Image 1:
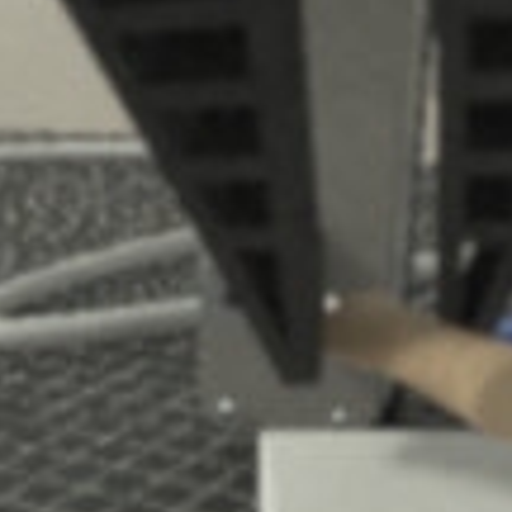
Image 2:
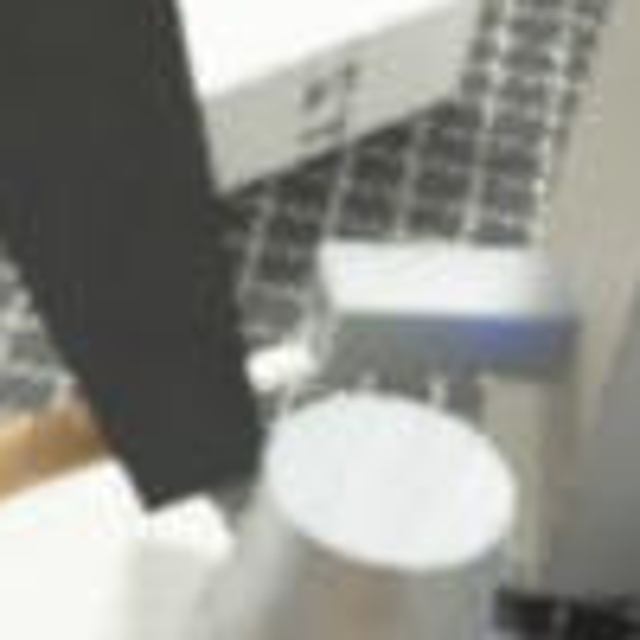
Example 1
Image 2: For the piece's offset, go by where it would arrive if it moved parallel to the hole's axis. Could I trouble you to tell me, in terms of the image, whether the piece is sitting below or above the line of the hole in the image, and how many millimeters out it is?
Below, 5.4 mm
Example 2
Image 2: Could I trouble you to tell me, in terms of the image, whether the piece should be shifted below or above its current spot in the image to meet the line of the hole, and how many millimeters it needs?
Above, 5.4 mm
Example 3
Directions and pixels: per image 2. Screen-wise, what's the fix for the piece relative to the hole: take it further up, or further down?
Take it further up on the screen.
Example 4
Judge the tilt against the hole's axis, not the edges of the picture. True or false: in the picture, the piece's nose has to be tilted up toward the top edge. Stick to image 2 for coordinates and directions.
False
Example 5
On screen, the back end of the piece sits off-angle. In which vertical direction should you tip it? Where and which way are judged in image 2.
Up
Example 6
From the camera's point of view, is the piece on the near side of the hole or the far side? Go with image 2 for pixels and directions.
The near side.
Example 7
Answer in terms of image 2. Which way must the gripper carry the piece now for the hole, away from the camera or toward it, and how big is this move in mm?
Away from the camera, 8.1 mm.
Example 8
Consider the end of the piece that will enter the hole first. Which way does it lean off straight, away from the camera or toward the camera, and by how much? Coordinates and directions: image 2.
Away from the camera, 31°
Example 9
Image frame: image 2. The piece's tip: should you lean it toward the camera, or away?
toward
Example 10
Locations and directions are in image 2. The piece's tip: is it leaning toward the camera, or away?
away
